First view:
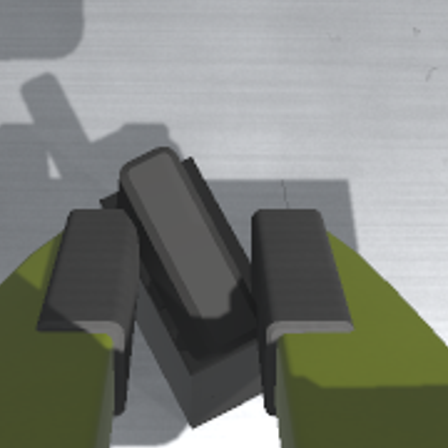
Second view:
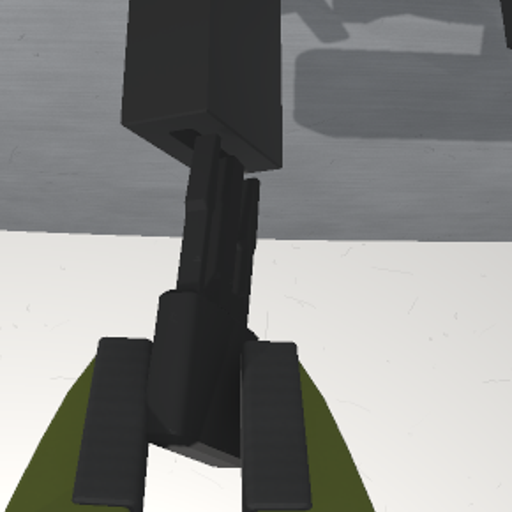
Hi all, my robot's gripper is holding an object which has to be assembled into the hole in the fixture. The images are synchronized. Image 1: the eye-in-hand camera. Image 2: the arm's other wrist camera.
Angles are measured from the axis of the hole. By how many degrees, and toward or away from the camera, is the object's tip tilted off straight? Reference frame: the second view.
10 degrees, away from the camera.

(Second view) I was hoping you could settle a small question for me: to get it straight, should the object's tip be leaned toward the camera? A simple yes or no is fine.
Yes

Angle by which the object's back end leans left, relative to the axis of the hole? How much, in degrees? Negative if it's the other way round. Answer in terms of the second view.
5

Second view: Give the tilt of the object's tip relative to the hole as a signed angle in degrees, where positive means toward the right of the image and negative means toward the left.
+5°

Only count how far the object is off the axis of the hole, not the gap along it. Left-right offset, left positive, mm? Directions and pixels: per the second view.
-4.1 mm

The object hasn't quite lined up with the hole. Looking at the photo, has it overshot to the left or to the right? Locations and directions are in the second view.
It has overshot to the right.

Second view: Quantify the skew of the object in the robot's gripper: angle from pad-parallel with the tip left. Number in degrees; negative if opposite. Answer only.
-5

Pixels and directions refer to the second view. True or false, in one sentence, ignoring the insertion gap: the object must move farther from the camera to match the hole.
True, it must move farther from the camera.

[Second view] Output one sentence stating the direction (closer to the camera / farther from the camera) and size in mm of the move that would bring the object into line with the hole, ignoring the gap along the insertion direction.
Move it 6.4 mm farther from the camera.

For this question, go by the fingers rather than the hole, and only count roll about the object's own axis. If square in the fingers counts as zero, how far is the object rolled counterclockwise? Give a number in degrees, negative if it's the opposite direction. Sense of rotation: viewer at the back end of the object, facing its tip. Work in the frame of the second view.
28
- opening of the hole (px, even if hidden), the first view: (191, 262)
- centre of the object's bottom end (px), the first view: (165, 293)
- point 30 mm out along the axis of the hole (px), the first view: (190, 198)
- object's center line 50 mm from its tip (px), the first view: (190, 250)
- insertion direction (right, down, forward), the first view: [0.00, 0.41, 0.91]
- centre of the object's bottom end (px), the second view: (229, 160)
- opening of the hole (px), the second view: (206, 149)
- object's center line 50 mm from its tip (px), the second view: (198, 442)
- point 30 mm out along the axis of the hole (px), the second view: (202, 308)
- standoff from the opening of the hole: 4.4 mm
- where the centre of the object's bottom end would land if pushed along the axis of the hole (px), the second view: (229, 137)
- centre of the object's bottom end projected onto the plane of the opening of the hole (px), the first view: (165, 301)
